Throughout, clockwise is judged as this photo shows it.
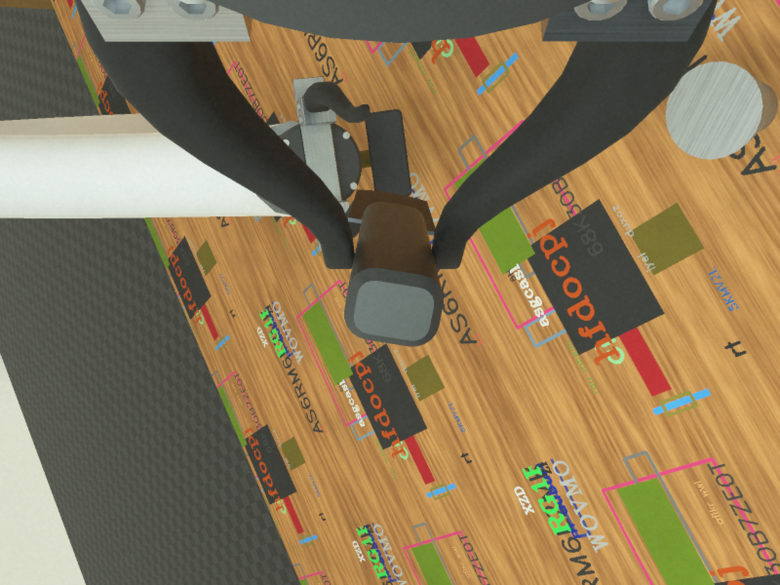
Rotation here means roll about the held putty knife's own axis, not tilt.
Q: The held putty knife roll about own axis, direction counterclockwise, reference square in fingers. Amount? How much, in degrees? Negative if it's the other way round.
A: -10
